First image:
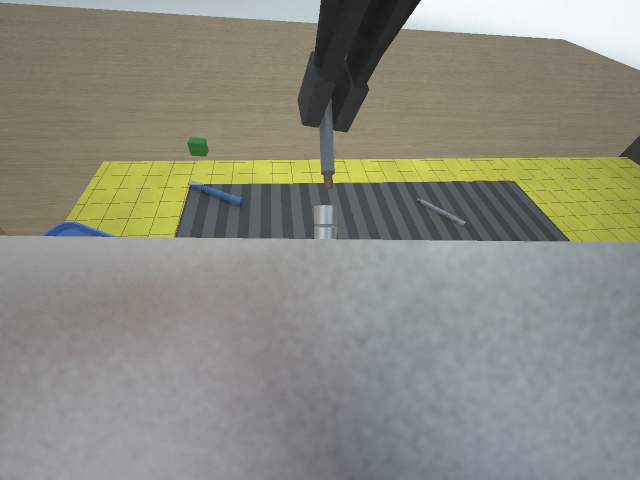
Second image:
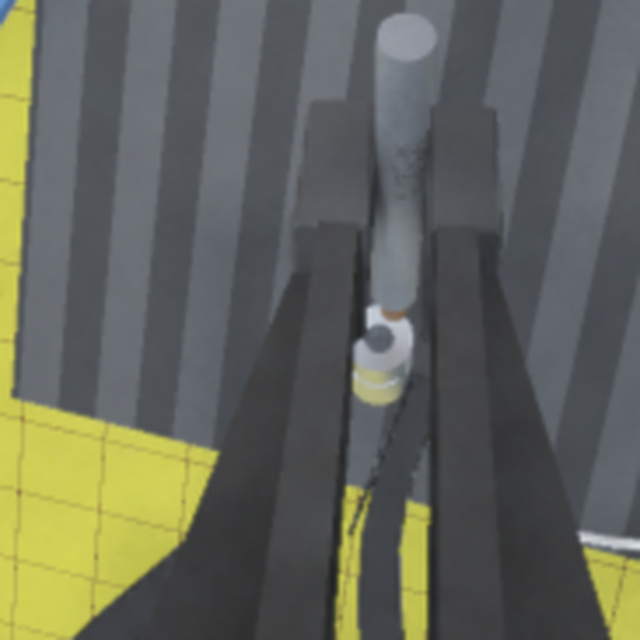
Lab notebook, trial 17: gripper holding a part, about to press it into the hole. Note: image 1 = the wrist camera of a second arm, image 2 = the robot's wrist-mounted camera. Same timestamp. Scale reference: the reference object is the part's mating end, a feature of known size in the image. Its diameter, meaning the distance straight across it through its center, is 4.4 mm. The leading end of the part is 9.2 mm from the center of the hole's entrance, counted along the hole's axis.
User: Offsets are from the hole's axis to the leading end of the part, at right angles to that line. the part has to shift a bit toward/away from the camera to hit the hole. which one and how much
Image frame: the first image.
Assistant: toward, 2.3 mm

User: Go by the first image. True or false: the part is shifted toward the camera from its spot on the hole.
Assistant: False

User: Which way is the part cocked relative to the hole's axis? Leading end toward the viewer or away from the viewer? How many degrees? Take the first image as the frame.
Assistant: toward, 7°

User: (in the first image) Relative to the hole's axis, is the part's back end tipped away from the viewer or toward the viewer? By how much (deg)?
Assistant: away, 7°

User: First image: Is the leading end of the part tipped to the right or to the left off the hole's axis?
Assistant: right

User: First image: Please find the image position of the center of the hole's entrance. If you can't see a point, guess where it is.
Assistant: (325,206)

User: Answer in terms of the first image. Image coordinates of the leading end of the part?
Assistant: (328,188)

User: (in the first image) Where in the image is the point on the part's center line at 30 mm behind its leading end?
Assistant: (326,129)

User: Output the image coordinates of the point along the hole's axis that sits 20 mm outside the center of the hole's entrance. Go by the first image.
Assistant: (325,164)

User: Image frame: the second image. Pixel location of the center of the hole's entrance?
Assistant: (379,338)

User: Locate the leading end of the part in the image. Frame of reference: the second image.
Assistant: (393,312)

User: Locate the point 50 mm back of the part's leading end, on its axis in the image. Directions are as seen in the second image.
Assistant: (401,146)

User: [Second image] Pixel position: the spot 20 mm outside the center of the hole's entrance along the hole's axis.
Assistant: (379,301)

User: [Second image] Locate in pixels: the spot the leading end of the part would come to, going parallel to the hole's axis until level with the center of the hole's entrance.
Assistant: (393,328)

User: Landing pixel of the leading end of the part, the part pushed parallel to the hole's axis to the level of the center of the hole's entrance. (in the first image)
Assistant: (328,207)

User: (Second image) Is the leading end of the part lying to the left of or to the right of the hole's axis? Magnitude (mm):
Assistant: right, 2.2 mm

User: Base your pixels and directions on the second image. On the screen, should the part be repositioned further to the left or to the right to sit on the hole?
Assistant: It should be repositioned further to the left.
